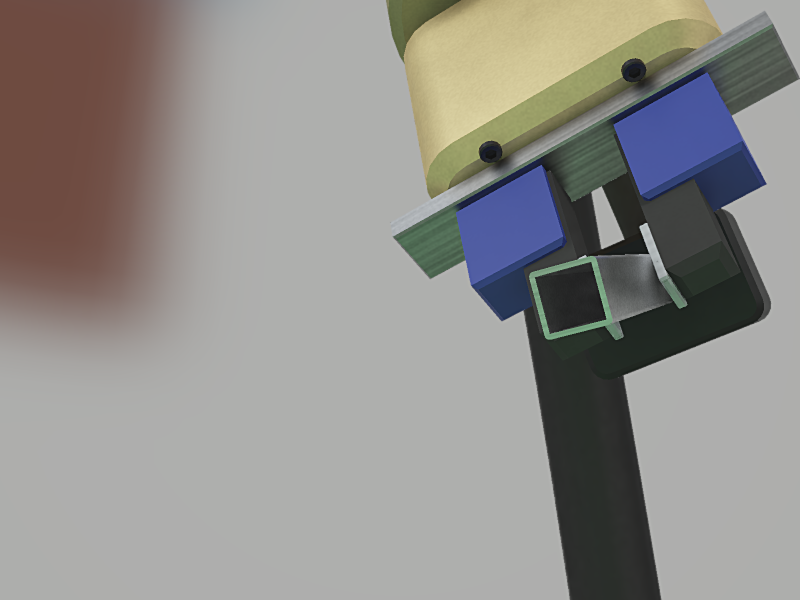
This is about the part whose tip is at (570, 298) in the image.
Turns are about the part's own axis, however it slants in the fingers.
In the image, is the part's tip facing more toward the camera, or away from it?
Toward

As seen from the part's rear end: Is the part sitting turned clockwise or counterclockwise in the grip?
Counterclockwise

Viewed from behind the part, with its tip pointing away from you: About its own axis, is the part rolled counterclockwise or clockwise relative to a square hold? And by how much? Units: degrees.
Counterclockwise, 12°
